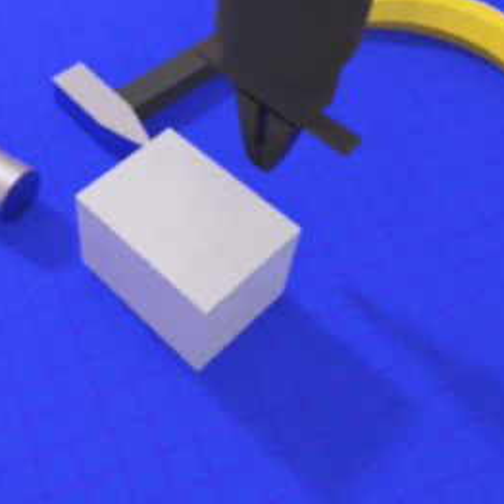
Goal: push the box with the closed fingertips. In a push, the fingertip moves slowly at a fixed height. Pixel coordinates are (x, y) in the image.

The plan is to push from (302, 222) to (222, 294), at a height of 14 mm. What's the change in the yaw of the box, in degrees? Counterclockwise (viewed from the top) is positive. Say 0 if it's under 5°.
-23
